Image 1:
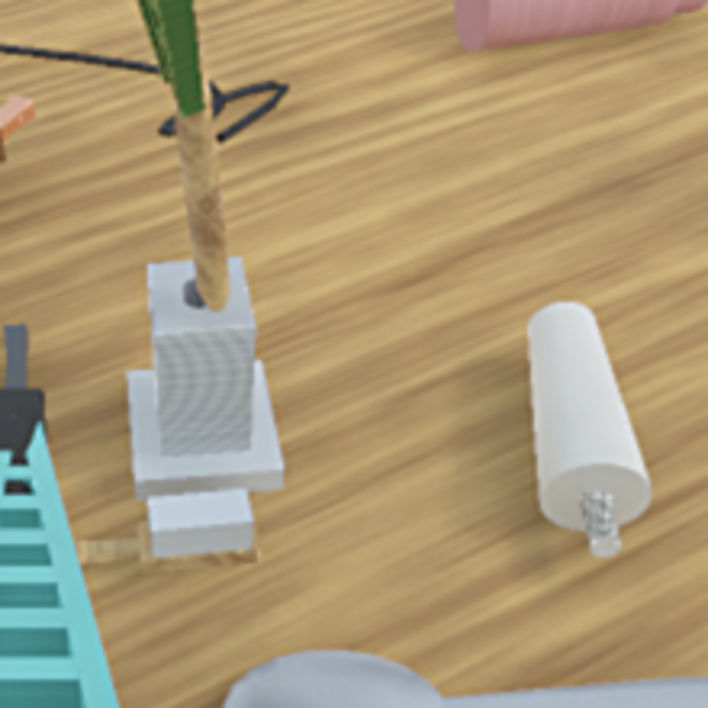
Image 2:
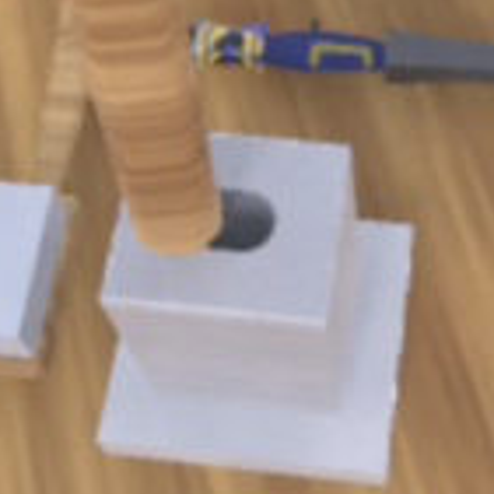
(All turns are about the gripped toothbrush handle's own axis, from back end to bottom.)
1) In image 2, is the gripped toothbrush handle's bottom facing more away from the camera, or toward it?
Away
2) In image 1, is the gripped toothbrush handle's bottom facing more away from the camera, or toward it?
Away
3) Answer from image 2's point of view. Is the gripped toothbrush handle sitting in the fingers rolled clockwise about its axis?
No
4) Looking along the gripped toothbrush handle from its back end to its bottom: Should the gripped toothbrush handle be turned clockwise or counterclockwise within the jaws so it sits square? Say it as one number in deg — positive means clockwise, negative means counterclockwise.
5
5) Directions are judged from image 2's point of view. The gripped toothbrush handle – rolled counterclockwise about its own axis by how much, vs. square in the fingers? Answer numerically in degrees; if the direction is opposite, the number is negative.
5
